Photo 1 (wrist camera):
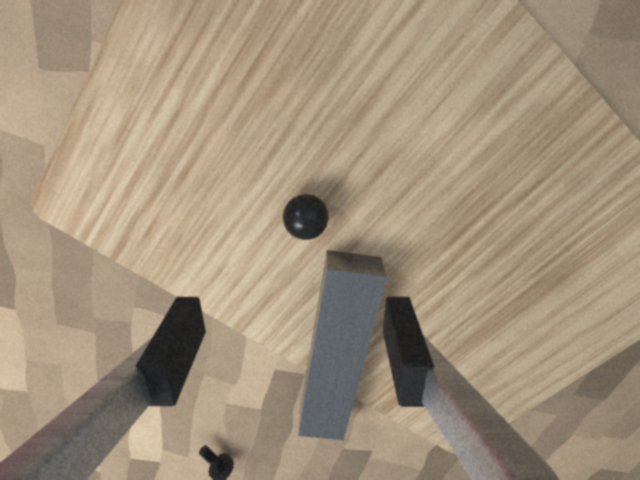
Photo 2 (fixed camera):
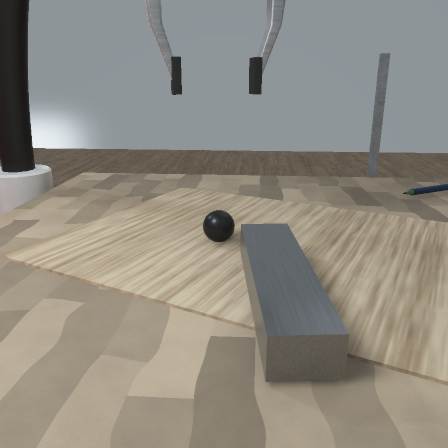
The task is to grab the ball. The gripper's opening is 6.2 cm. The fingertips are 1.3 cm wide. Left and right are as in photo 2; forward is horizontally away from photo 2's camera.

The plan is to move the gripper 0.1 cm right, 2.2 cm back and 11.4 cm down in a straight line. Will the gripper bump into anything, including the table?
No
